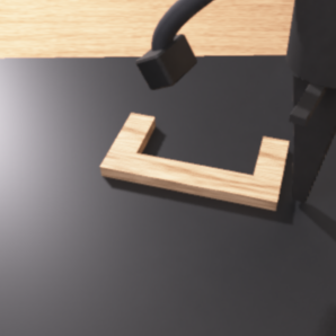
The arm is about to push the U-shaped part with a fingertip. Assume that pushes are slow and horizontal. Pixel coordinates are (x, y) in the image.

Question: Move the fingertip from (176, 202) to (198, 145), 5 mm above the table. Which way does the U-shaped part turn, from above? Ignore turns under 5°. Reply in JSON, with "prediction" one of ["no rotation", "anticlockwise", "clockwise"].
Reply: {"prediction": "clockwise"}
